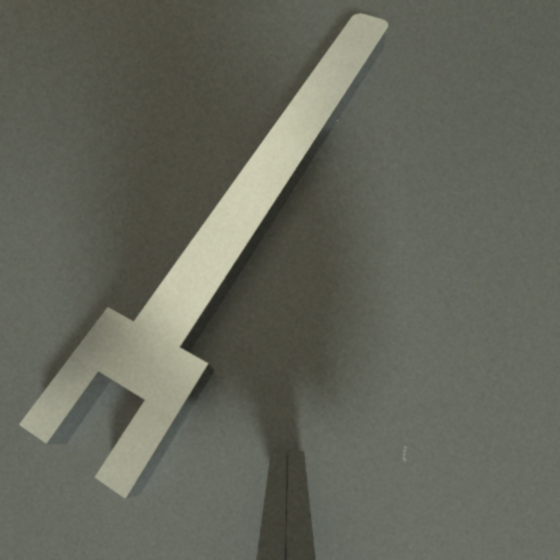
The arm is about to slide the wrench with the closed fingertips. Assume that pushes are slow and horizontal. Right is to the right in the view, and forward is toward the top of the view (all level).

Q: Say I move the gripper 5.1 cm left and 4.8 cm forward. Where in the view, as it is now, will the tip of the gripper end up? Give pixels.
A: (146, 321)

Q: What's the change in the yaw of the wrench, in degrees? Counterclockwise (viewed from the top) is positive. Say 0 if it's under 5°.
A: -14

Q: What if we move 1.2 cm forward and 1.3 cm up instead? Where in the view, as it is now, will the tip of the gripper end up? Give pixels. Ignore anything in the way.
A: (286, 423)

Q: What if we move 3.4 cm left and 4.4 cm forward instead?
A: (191, 330)
